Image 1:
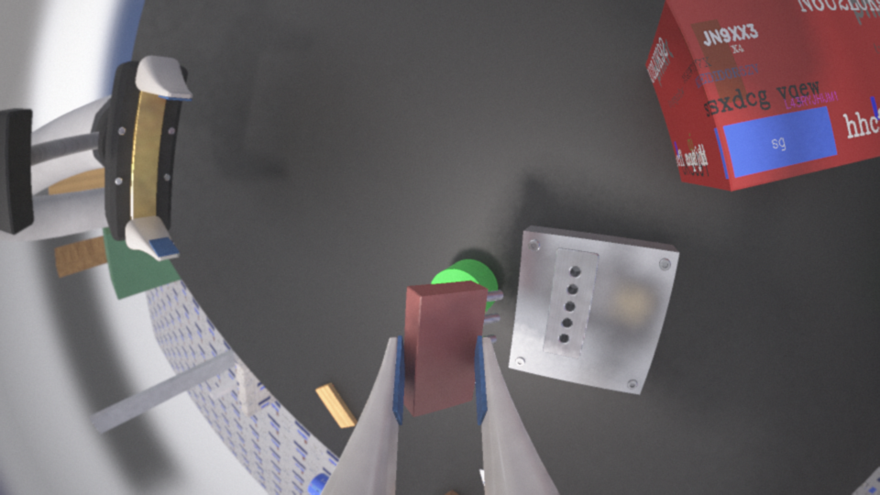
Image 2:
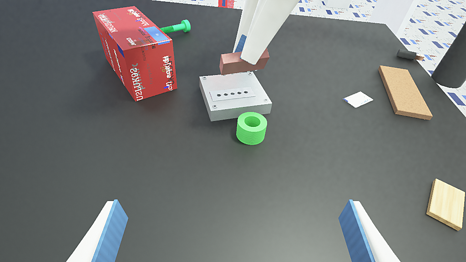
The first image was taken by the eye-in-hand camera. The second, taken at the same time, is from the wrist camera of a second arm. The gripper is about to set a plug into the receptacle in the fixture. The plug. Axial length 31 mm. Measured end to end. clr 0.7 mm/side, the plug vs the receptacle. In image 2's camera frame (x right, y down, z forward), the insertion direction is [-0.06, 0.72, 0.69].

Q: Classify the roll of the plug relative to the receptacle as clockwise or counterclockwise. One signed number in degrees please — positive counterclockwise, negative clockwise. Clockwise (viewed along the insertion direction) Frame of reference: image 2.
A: 0
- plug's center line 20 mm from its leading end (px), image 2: (243, 62)
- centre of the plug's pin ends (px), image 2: (240, 71)
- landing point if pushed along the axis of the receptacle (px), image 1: (523, 297)
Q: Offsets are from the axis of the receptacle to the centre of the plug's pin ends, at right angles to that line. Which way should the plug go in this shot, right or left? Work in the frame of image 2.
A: It should go left.
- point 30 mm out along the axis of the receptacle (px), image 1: (559, 339)
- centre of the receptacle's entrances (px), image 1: (569, 307)
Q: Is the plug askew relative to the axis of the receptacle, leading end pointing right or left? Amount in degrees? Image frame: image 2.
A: left, 5°
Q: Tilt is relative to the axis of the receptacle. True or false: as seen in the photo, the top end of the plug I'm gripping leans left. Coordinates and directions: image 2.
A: False
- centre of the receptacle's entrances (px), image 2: (232, 93)
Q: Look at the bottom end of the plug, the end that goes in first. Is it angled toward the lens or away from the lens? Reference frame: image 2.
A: away
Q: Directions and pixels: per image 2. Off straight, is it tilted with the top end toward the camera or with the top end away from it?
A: Top toward
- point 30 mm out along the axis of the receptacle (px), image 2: (234, 70)
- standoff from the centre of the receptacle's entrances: 41 mm
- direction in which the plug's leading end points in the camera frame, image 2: [-0.12, 0.23, 0.97]
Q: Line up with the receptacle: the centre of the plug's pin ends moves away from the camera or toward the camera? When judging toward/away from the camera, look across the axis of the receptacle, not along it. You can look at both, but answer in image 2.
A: away
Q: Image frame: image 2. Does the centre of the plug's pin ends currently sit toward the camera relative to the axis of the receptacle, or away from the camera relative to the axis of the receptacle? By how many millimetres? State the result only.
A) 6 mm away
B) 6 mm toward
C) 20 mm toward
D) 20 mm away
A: C
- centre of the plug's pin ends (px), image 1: (493, 338)
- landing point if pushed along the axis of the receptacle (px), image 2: (237, 104)
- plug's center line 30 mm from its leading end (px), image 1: (413, 355)
